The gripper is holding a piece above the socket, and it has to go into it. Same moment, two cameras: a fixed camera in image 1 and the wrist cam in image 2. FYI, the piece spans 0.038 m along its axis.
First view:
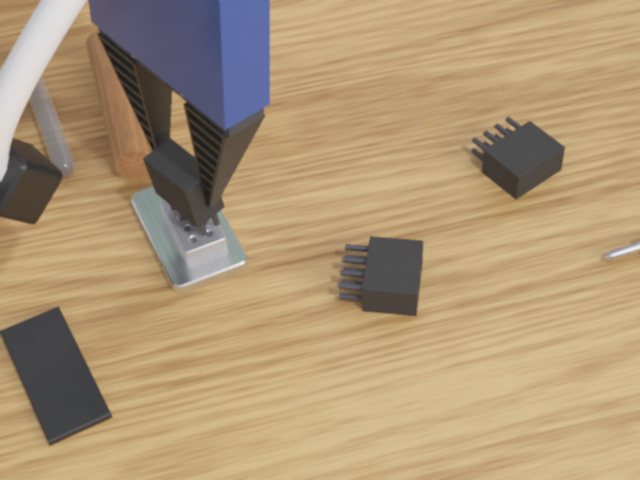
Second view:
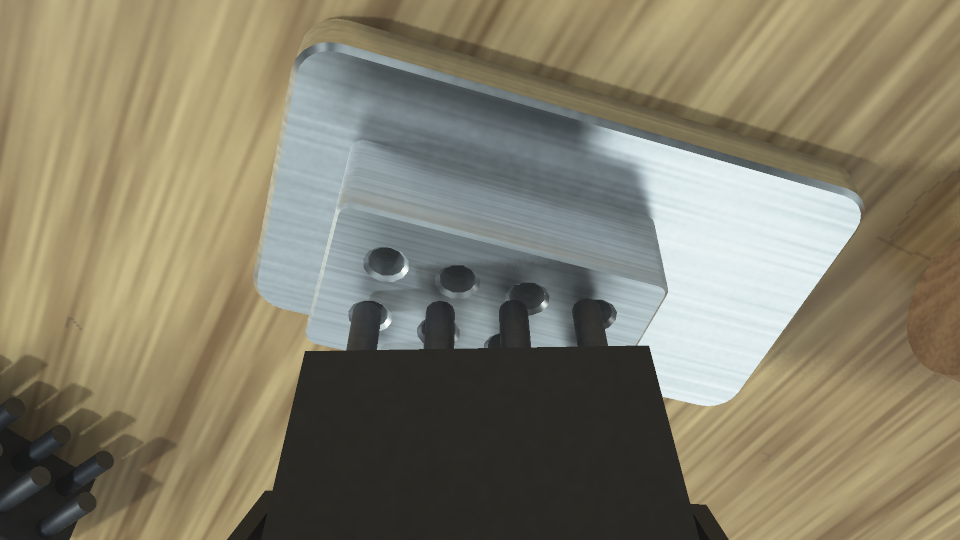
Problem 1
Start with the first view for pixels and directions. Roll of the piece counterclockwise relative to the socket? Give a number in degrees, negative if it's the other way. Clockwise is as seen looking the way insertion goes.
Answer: 17.7

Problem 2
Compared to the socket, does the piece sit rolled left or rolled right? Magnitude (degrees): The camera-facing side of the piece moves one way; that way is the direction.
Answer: Right, 17.7 deg

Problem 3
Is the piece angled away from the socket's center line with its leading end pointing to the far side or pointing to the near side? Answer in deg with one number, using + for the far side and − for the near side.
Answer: 1.0

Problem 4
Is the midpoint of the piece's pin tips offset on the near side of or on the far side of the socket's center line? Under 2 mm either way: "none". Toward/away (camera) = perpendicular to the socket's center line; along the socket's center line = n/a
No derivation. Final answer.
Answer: none

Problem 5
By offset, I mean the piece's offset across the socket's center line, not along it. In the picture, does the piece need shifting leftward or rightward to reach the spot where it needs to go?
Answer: It needs shifting leftward.

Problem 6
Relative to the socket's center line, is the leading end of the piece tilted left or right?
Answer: Right

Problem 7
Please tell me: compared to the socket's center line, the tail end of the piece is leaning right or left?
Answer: Left

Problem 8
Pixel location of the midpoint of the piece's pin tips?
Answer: [195, 215]

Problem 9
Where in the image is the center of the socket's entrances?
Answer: [192, 219]

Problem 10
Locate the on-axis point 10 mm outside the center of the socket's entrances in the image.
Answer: [189, 206]

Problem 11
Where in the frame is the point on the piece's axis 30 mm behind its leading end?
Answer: [181, 175]

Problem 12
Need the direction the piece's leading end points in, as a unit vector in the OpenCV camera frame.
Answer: [0.13, 0.61, 0.78]

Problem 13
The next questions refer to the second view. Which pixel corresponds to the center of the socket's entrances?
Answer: [481, 316]

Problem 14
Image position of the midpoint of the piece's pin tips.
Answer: [477, 340]

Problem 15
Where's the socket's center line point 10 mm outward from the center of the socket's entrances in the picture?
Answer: [480, 381]

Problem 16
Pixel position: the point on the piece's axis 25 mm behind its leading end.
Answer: [479, 516]

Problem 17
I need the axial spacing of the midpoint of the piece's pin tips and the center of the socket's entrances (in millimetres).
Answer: 2 mm

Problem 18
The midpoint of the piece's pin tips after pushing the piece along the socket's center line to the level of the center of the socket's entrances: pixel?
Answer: [477, 327]

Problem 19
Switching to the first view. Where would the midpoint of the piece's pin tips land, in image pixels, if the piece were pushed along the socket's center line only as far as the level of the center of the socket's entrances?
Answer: [195, 218]

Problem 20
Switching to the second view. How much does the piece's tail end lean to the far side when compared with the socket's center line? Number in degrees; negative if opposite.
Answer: -5.4

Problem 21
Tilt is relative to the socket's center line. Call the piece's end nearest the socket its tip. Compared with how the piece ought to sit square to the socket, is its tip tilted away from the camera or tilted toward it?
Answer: Away from the camera
